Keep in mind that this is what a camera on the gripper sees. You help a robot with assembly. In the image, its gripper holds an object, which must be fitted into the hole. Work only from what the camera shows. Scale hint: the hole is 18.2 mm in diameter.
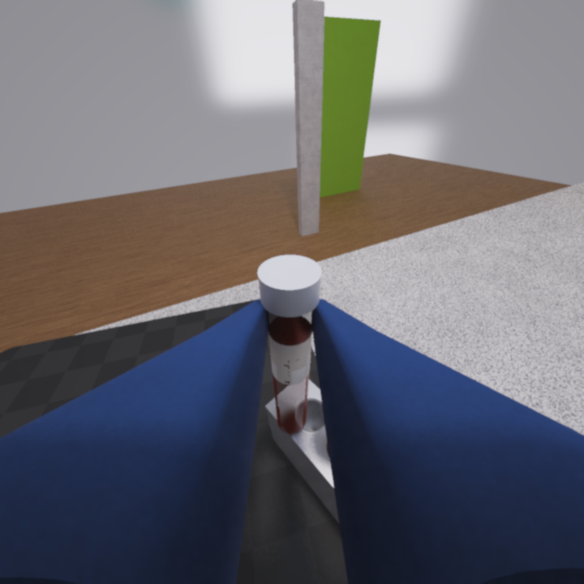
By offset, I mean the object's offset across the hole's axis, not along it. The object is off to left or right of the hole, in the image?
Left
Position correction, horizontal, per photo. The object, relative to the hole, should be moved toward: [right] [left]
Right
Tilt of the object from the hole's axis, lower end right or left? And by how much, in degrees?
Left, 2.4 degrees
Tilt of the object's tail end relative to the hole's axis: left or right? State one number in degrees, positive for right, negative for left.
+2.4
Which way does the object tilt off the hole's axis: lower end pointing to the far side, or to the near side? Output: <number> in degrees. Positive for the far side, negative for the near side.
-0.9
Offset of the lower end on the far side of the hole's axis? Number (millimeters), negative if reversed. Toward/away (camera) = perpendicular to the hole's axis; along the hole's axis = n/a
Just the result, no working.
-3.9
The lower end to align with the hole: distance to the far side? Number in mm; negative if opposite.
+3.9
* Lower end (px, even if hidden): (291, 419)
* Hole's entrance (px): (311, 414)
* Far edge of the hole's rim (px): (310, 399)
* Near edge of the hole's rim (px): (312, 430)
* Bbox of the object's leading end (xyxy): [278, 406, 304, 433]
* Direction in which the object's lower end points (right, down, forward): [0.00, 0.79, 0.61]
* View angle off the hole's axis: 23.8 degrees
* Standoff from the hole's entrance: 2.9 mm
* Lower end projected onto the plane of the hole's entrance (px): (291, 421)
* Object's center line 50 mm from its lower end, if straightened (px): (286, 371)
